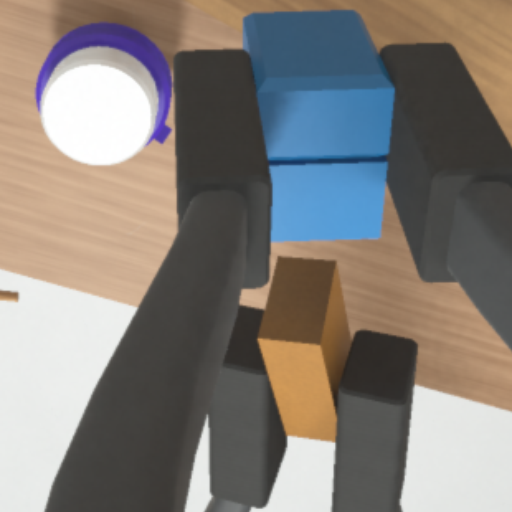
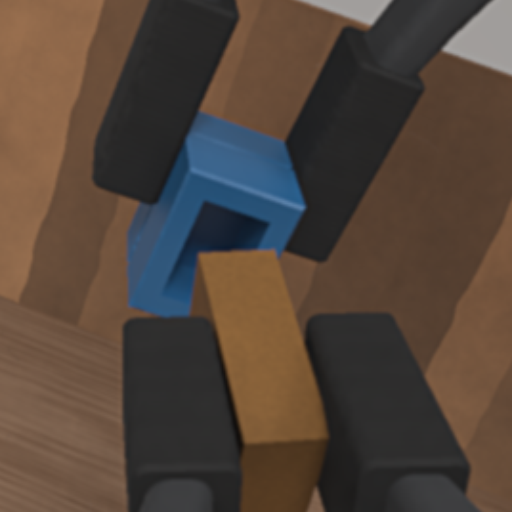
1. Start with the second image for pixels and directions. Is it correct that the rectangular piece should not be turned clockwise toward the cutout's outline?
No
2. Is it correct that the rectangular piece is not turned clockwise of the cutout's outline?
Yes
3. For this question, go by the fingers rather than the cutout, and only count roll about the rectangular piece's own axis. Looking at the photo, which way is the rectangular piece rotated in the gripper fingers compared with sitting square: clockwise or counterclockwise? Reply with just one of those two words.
clockwise
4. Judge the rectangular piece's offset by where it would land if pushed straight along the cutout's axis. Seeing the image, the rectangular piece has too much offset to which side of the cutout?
The right
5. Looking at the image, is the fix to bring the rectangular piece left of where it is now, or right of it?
The fix is to bring it left.
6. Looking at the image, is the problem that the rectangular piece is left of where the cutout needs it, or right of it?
It's right of it.
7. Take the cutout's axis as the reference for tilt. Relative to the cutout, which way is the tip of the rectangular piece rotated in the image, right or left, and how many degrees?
Left, 4 degrees
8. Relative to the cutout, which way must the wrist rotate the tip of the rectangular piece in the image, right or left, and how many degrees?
Right, 4 degrees
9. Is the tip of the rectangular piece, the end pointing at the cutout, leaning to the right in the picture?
No
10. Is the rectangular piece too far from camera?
No
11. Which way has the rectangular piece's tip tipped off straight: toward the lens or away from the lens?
Toward the lens, by 17°.
